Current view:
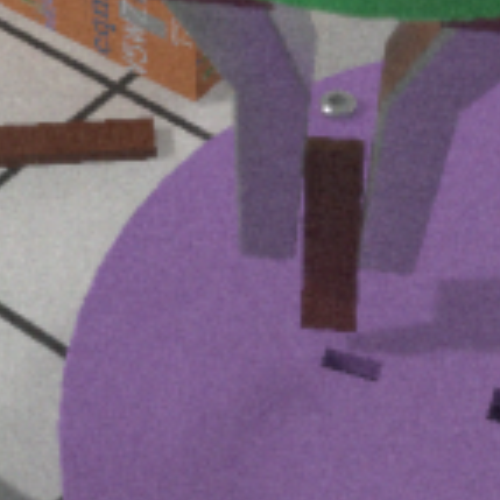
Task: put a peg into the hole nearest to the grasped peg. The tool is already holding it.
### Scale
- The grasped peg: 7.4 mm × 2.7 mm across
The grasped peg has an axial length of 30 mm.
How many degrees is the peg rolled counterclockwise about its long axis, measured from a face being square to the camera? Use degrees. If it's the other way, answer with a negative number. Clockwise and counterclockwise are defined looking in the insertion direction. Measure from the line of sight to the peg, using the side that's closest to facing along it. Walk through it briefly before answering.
Across its lower end, its midline runs from x=301, y=322 to x=356, y=326
Square to the camera, that would run from x=301, y=322 to x=356, y=325
So it's rolled about 2° clockwise
Final answer: -2
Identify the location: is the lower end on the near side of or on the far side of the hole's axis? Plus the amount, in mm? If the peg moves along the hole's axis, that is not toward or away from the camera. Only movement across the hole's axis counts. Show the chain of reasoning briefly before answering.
Lower end at x=328, y=324, hole at x=351, y=364
Gap along the axis ≈ 5.4 mm
Pushed straight in, it lands at x=326, y=349
Its miss has a component of 11.7 px to the far side
Scale that way ≈ 5.68 px/mm
Offset = 11.7 / 5.68 = 2.1 mm
Final answer: 2.1 mm to the far side
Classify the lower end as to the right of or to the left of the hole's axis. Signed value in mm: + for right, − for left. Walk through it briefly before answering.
Lower end at x=328, y=324, hole at x=351, y=364
Gap along the axis ≈ 5.4 mm
Pushed straight in, it lands at x=326, y=349
Its miss has a component of 26.6 px left
Scale that way ≈ 7.36 px/mm
Offset = 26.6 / 7.36 = 3.6 mm
Final answer: -3.6
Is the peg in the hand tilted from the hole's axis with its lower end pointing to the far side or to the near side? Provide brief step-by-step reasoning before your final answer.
Lower end at x=328, y=324
30 mm back along its center line: x=335, y=144
If it were straight, that would be at x=343, y=164
The difference has a component of 21.0 px to the far side
At about 5.57 px/mm, that's 21.0 / 5.57 = 3.8 mm
Its upper end leans asin(3.8 / 30) = 7° that way, so its lower end points to the near side
Final answer: Near side
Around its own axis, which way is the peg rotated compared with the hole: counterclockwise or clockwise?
Counterclockwise
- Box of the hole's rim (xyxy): [319, 347, 384, 382]
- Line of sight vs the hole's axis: 39°
